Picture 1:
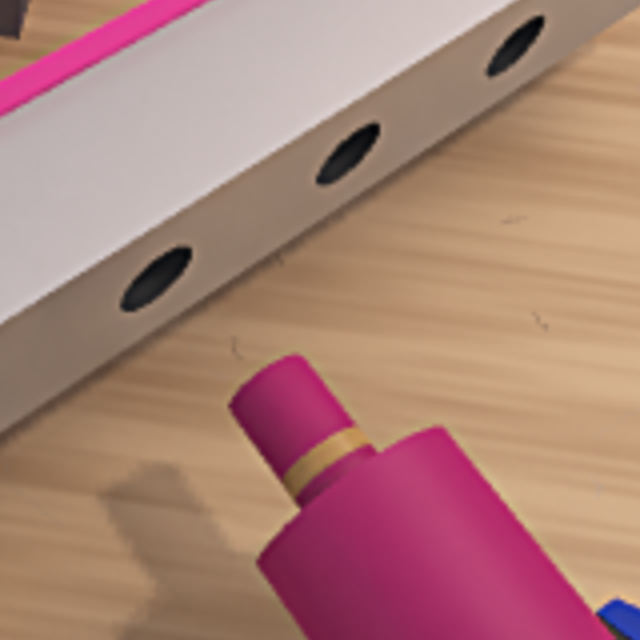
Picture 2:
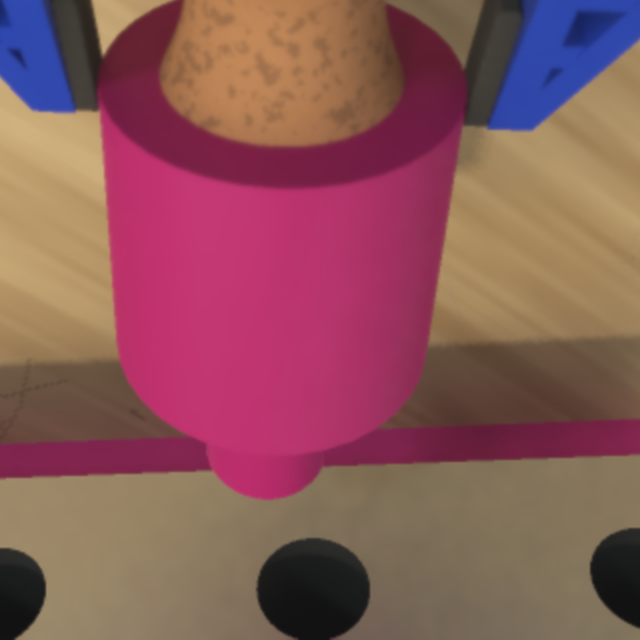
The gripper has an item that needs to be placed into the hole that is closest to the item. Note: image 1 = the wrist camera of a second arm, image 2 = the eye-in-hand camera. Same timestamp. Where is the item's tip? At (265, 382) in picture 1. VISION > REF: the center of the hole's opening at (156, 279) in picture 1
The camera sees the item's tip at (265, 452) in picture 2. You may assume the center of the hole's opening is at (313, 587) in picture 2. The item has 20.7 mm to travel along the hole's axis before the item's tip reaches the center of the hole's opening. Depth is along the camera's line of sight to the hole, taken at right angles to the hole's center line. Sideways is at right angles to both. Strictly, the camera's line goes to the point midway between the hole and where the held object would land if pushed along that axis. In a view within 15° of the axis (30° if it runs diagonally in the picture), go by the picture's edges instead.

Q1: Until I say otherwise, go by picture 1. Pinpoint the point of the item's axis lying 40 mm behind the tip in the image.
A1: (445, 624)
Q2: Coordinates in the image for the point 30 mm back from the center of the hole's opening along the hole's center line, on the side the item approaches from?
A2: (293, 431)
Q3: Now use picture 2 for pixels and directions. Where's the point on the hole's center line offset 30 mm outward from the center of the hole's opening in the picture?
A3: (300, 436)
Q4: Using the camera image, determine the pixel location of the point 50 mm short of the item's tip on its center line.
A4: (280, 101)
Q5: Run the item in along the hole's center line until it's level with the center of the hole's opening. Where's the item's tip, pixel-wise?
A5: (277, 552)
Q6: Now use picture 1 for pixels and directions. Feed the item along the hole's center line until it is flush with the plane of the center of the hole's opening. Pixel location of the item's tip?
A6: (174, 282)
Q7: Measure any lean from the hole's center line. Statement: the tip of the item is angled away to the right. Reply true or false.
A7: true
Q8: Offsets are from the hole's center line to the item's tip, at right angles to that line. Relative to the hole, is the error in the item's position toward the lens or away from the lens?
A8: Away from the lens
